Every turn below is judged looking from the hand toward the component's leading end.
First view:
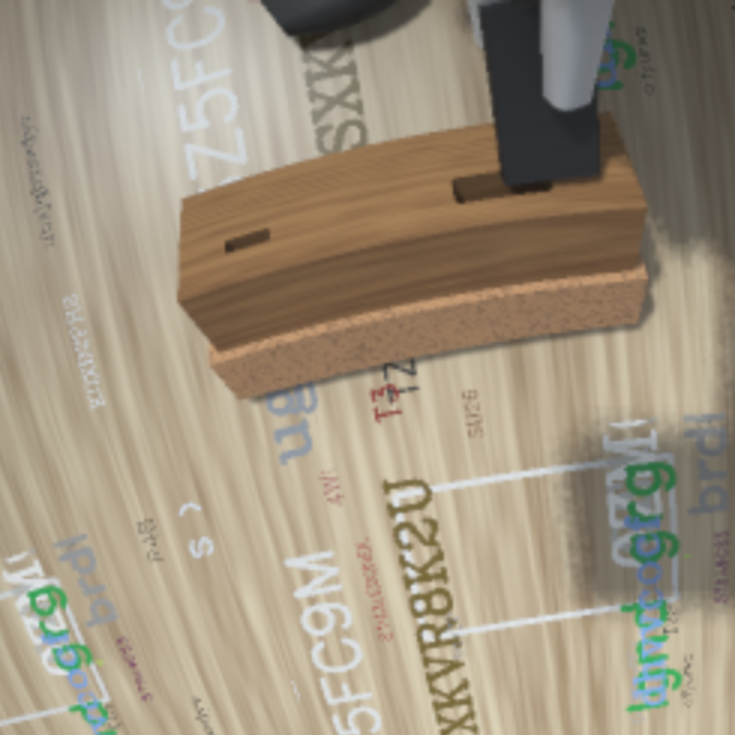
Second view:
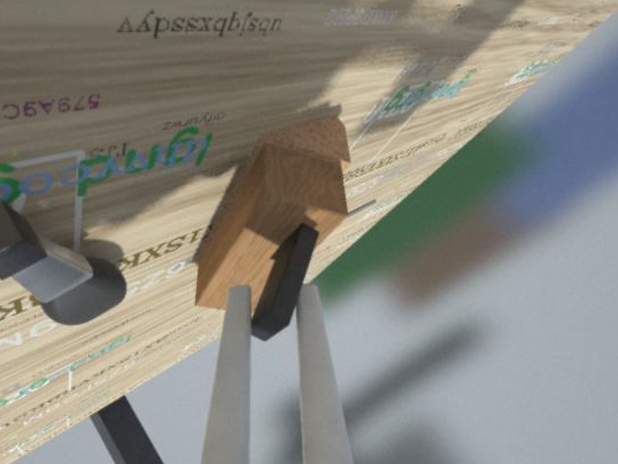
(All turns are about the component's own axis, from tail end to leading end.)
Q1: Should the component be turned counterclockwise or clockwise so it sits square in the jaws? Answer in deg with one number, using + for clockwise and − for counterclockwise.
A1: -26
